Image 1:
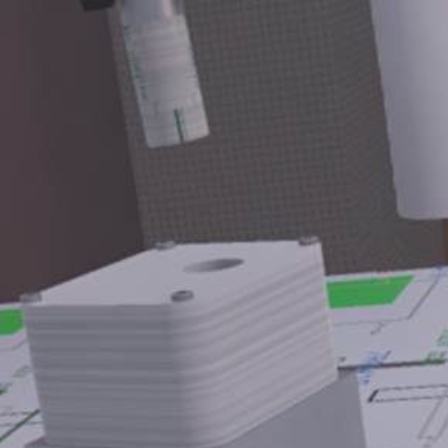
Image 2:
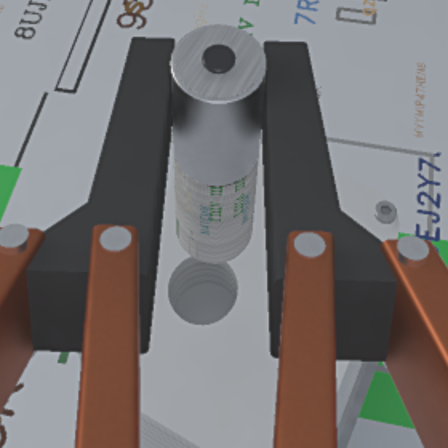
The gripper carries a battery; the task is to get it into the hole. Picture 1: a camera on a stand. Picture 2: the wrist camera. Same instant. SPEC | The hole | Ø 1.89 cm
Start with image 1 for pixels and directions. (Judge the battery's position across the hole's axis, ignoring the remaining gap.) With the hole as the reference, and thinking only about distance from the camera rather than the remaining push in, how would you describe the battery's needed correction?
Closer to the camera

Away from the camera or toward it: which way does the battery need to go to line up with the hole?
toward

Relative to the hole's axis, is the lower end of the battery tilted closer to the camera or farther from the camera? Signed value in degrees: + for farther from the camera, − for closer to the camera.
-0.6
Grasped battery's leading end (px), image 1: (178, 141)
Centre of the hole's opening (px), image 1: (213, 265)
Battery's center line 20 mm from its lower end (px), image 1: (164, 72)
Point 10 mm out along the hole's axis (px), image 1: (208, 232)
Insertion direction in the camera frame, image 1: [0.14, 0.95, 0.27]
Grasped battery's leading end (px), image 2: (214, 226)
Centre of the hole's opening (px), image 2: (202, 288)
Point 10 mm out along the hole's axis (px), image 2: (200, 271)
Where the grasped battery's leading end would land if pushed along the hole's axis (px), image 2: (220, 294)
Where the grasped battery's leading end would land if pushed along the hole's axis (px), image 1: (197, 266)

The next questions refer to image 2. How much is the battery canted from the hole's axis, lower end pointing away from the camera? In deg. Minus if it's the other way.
0.6

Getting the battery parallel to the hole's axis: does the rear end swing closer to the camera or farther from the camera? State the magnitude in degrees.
0.6° farther

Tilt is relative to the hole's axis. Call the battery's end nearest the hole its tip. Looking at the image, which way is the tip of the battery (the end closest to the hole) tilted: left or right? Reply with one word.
left
